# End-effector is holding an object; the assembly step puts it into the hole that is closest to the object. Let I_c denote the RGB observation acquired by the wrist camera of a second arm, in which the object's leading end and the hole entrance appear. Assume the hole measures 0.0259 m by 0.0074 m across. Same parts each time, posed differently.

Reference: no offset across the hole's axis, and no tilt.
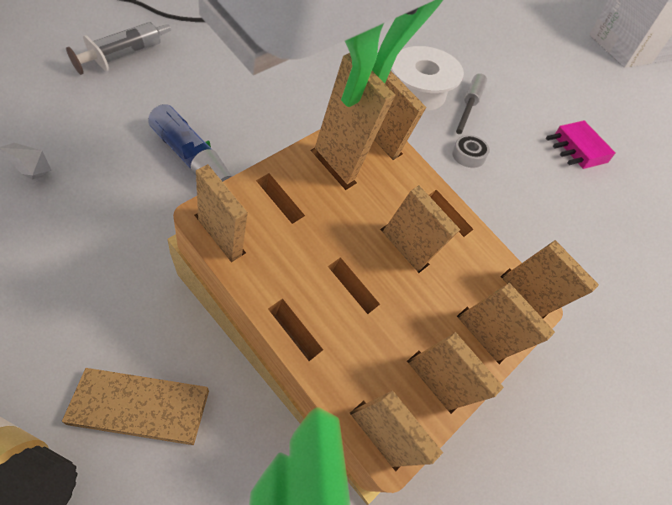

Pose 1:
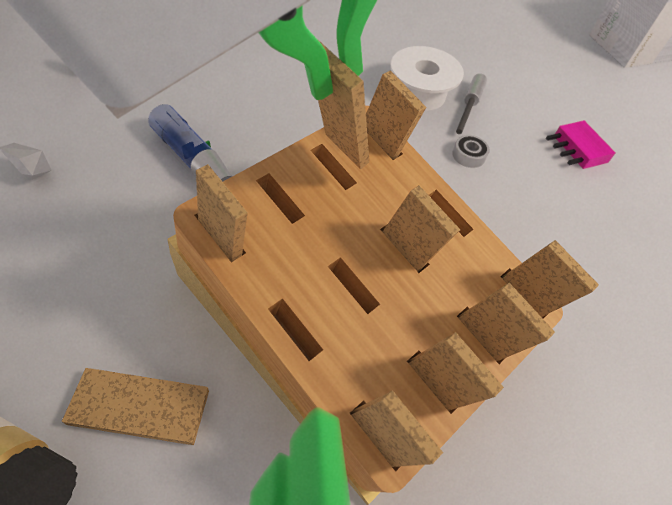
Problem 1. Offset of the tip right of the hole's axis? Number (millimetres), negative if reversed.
+2.7
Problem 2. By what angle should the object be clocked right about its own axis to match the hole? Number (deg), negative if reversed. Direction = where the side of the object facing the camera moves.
0
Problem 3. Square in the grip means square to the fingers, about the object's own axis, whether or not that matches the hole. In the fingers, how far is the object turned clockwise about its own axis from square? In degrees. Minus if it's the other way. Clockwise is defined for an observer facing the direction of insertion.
-7
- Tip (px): (347, 148)

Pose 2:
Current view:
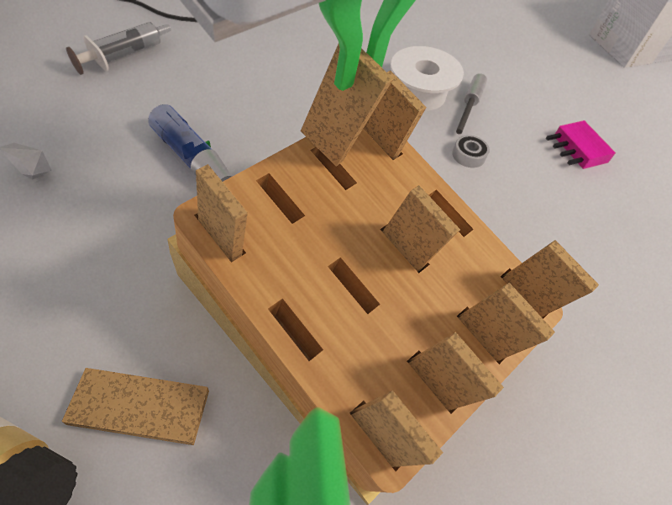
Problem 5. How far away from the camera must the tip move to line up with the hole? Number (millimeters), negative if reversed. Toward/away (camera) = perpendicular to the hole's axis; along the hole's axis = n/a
-6.5
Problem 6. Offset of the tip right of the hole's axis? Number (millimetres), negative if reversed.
-8.4
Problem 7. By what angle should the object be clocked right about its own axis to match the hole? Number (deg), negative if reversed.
-8
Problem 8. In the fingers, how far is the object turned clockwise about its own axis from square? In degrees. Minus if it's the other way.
-12
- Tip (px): (321, 146)

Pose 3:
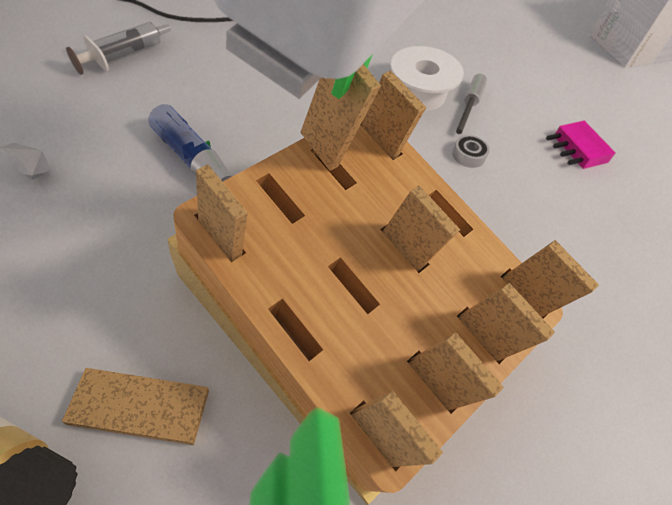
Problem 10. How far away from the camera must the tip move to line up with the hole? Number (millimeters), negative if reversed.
-5.4
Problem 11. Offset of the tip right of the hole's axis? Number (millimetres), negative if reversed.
-9.0
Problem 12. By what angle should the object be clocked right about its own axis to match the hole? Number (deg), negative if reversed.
+2
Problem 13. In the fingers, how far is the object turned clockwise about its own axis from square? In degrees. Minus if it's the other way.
+18
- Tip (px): (319, 149)

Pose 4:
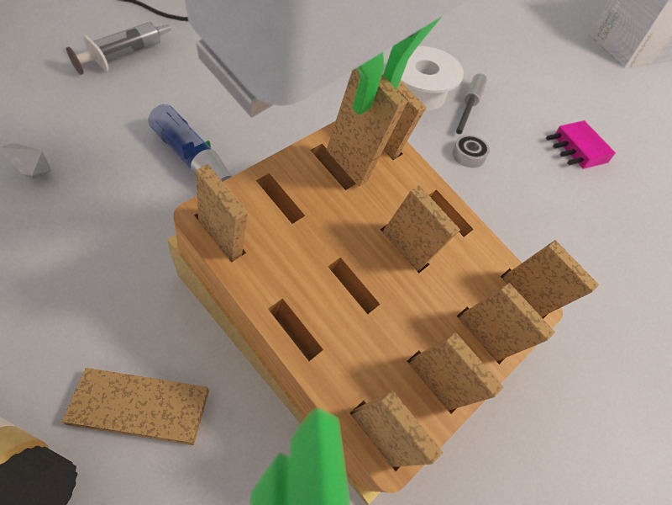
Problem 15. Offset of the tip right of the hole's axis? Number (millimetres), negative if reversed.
+5.4
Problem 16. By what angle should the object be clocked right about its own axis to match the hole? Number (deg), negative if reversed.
0
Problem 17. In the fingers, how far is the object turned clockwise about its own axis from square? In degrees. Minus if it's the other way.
0
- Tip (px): (346, 166)
